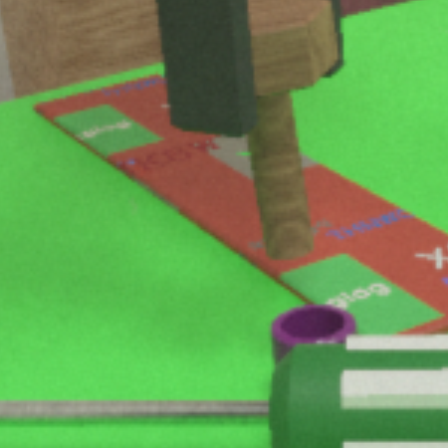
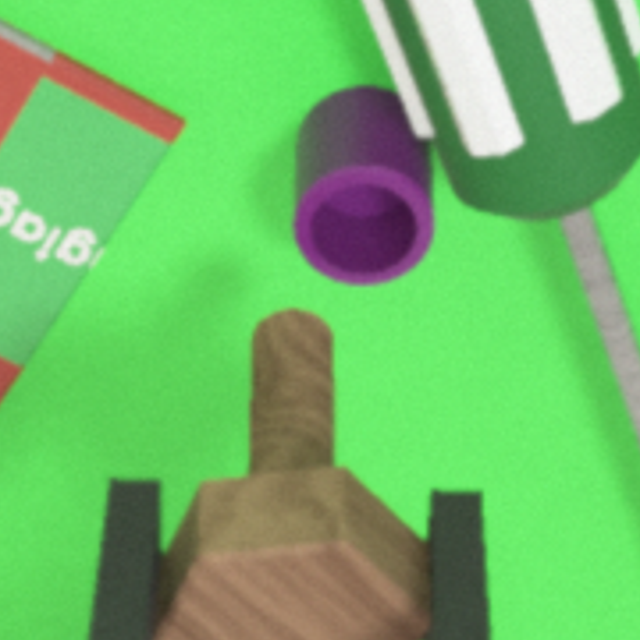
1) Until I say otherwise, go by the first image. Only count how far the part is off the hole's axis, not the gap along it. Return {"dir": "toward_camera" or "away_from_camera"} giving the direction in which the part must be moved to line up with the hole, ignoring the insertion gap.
{"dir": "toward_camera"}

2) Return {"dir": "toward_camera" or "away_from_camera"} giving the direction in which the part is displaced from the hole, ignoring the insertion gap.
{"dir": "away_from_camera"}

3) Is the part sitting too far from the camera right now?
Yes

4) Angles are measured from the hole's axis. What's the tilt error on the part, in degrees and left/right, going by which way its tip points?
4° right

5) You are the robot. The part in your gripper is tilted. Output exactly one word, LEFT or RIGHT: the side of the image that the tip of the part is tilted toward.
RIGHT

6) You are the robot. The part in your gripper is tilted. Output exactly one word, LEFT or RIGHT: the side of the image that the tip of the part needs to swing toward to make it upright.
LEFT

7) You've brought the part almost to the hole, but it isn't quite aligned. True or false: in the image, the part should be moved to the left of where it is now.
False

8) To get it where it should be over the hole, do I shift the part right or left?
right
